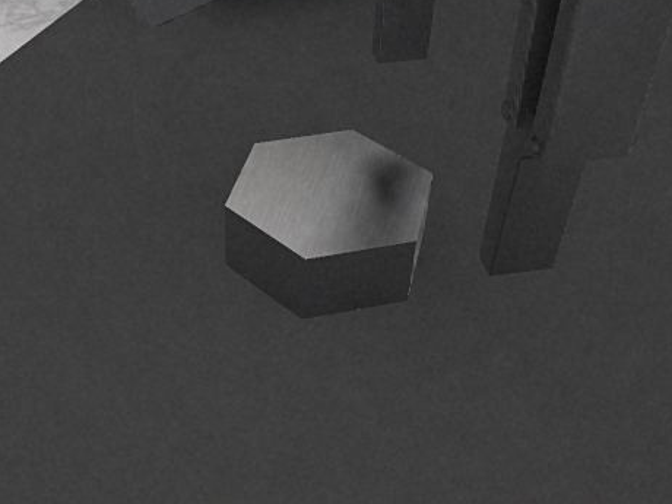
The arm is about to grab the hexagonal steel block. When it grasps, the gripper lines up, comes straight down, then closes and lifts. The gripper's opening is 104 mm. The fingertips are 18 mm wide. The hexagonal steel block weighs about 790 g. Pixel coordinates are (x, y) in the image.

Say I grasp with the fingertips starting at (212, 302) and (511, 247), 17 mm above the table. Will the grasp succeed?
No
